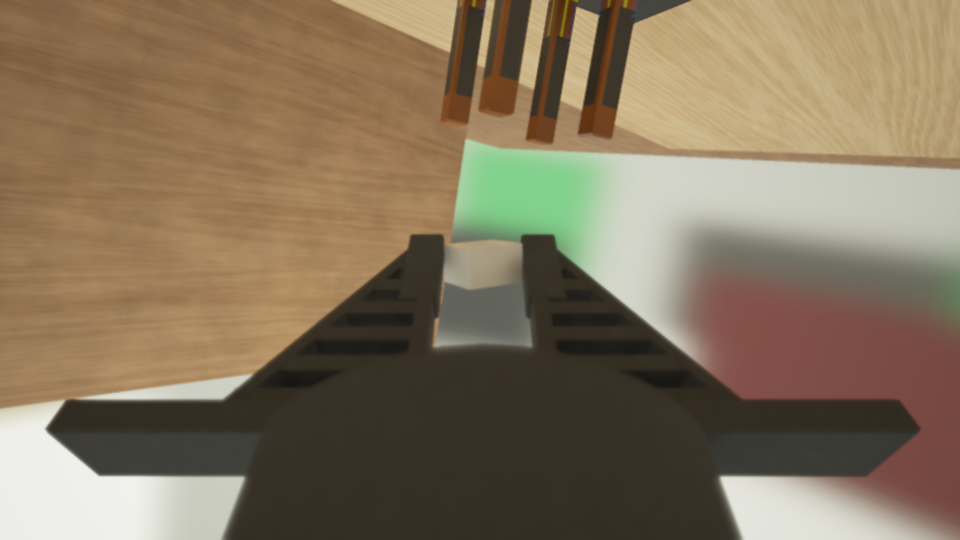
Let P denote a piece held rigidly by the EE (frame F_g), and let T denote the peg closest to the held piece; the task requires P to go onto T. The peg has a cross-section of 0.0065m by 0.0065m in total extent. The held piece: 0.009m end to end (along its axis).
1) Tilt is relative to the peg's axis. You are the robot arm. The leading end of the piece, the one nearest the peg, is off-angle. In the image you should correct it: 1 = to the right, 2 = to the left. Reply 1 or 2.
1

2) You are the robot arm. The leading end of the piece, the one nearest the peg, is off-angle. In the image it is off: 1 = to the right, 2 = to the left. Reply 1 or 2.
2

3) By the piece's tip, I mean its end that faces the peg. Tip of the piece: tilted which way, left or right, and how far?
12° to the left

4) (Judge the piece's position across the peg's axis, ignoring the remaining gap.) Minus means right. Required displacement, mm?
1.5 mm
